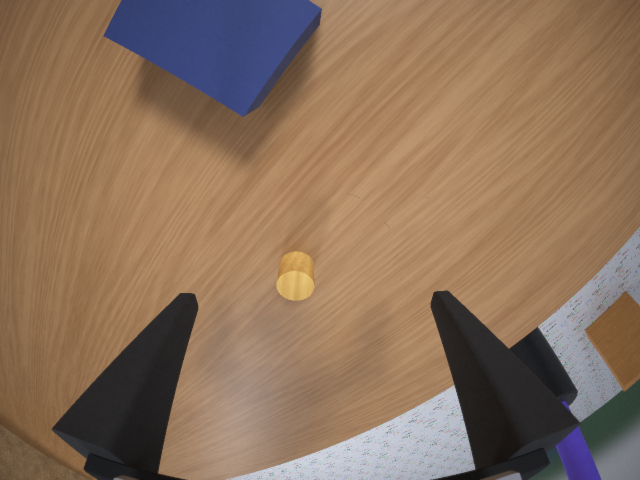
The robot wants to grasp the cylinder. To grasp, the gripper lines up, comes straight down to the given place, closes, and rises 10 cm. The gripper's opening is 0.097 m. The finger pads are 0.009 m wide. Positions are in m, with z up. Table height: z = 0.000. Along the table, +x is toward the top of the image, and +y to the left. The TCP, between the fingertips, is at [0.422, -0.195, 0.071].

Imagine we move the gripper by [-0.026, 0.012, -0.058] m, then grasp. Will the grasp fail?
No
